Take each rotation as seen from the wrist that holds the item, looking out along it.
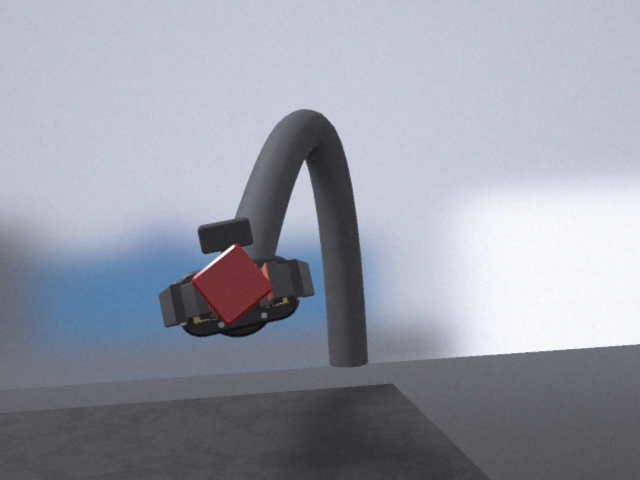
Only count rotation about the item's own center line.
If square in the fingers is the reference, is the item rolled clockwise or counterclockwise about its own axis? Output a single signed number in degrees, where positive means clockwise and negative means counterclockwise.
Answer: +27
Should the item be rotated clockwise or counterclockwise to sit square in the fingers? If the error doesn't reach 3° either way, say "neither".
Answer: Counterclockwise
